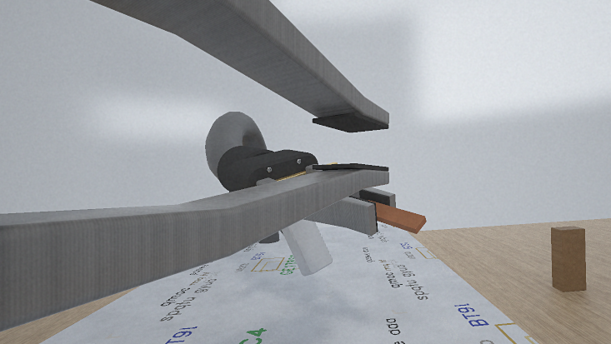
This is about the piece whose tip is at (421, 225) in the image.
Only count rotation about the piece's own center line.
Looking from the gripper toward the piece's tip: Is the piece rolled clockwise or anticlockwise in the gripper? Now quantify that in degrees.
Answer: Clockwise, 21°
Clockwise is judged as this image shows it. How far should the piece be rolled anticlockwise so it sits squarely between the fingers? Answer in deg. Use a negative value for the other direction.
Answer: -21
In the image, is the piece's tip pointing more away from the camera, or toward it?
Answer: Toward
